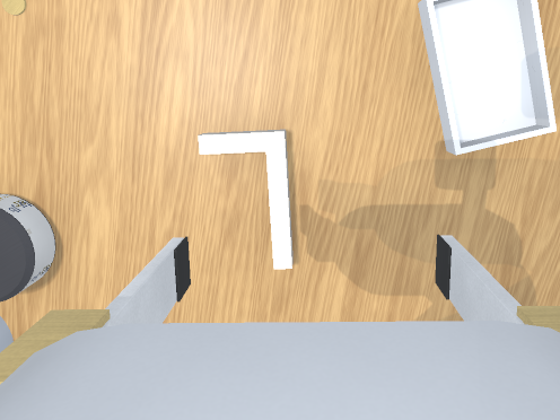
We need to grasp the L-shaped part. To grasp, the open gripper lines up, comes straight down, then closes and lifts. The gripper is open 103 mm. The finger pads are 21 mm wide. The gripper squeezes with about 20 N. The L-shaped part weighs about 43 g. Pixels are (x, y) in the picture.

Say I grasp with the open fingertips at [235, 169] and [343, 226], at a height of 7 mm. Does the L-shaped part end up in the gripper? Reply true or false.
true
